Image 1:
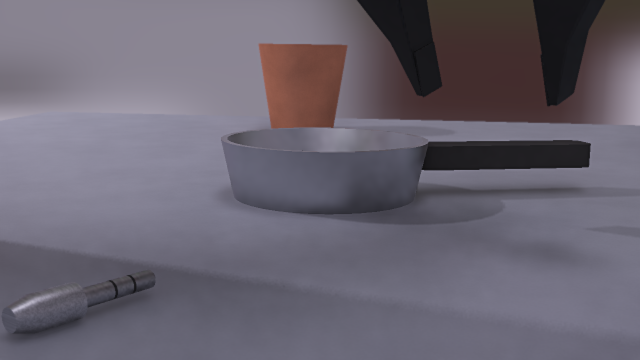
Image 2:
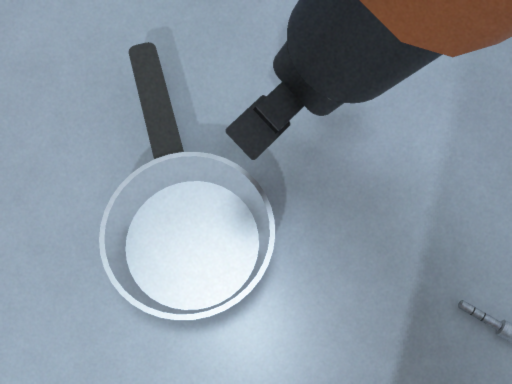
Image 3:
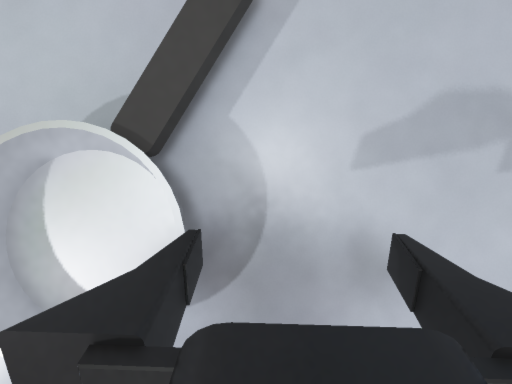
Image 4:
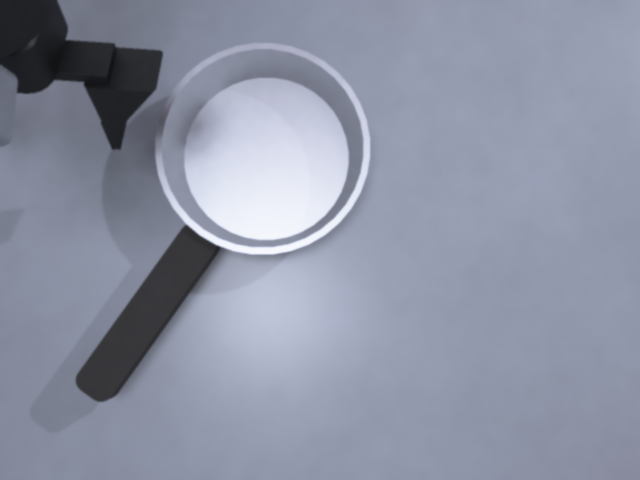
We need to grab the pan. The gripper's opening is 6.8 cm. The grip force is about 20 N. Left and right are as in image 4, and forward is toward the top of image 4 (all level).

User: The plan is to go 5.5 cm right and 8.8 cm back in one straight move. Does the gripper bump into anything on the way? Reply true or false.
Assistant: false
